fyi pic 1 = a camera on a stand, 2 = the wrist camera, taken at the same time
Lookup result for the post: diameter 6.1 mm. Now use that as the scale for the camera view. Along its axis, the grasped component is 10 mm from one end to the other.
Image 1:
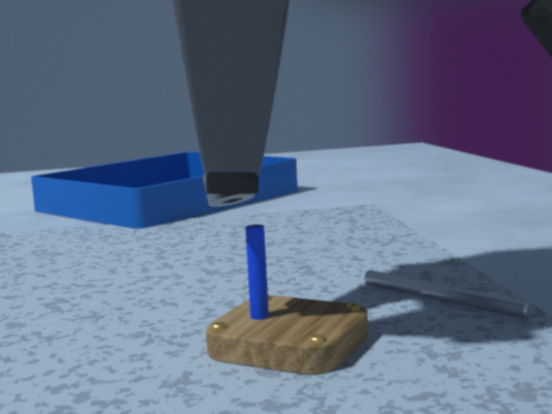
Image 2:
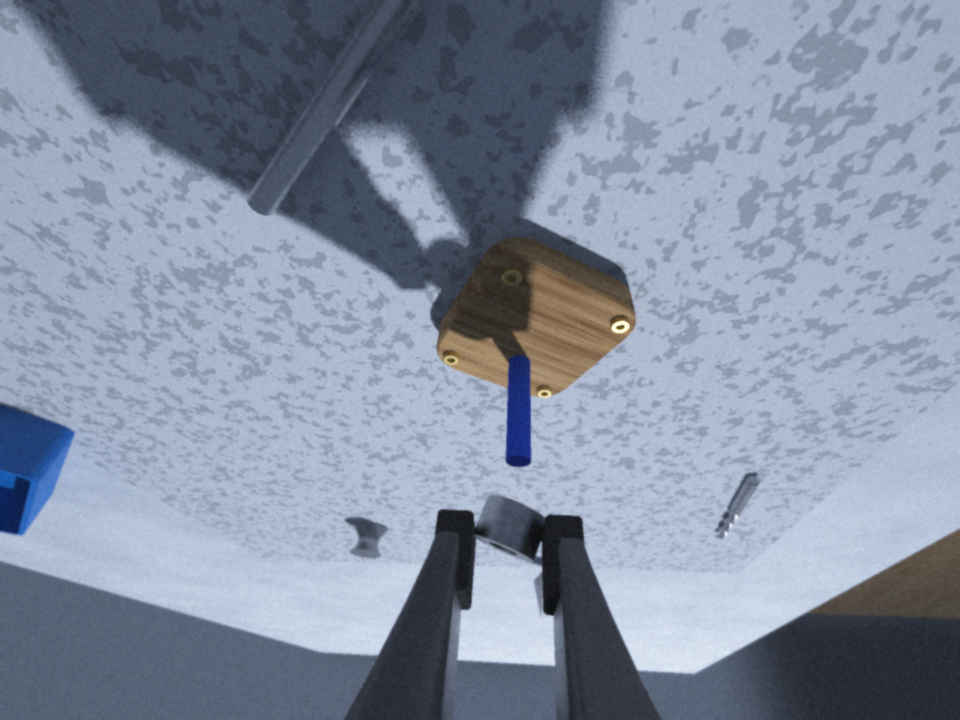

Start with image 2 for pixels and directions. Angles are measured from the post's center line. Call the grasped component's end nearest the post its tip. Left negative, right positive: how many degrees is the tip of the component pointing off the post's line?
20°
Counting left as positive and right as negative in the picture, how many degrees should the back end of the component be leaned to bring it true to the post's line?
-20°
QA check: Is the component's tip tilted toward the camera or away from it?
The tip is tilted 9° toward the camera.
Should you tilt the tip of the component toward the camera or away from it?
away
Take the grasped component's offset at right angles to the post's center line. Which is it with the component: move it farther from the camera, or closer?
Move it closer to the camera, 7 mm.
